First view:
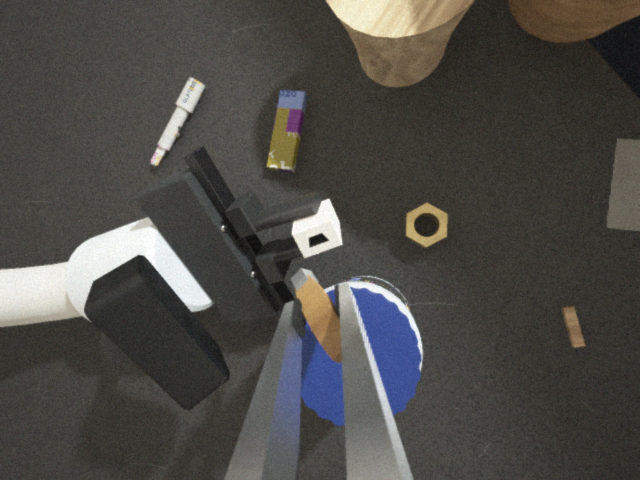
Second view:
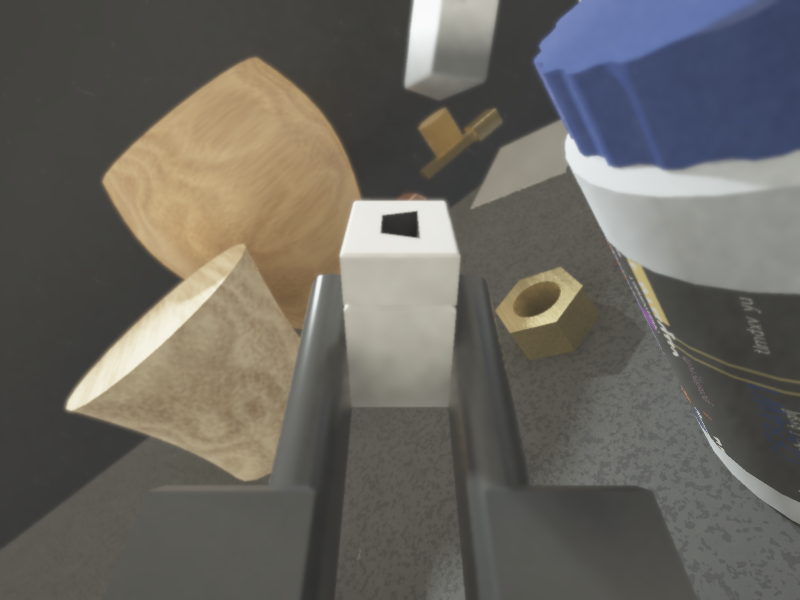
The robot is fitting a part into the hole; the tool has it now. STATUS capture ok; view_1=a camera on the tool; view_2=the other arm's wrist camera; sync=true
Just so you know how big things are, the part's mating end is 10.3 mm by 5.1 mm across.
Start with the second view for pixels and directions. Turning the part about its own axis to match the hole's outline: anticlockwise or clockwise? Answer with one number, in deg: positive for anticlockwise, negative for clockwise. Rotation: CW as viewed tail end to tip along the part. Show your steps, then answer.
Across its tip, its midline runs from (417, 82) to (459, 92)
Matched to the hole, that would run from (415, 84) to (461, 90)
So it's rolled about 20° anticlockwise
Answer: -20

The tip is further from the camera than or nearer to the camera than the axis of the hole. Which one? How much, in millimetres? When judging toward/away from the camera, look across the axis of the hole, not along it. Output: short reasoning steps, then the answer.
The second view: tip at (438, 87), hole at (400, 223)
The first view: tip at (299, 275), hole at (317, 239)
Let g be the gap along the axis, d the offset away from the second view's camera, and s the offset to the right in the second view
s ≈ 4.4 mm
In the second view it looks 14.1 mm out along the axis: 0.93 g + 0.37 d - 0.01 s = 14.1
In the first view it looks -8.1 mm across the axis (right is positive): 0.93 d + 0.36 s = -8.1
Solving: g = 19.4 mm, d = -10.4 mm
Answer: nearer, 10.4 mm

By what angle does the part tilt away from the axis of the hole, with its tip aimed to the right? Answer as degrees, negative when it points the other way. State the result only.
-7

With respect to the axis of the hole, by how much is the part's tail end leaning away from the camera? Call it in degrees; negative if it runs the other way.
+20
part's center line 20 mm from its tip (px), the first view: (315, 302)
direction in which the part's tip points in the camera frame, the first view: [-0.37, -0.44, 0.82]
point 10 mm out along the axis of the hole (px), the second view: (400, 154)
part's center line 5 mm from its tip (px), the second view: (445, 35)
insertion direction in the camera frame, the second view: [0.00, 0.85, 0.52]
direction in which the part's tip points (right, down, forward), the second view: [-0.13, 0.97, 0.20]
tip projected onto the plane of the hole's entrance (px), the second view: (431, 255)
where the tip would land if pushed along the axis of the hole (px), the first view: (301, 253)

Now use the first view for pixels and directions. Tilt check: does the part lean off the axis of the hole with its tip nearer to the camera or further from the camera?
further

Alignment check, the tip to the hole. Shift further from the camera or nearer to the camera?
nearer

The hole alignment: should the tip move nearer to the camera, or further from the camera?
nearer
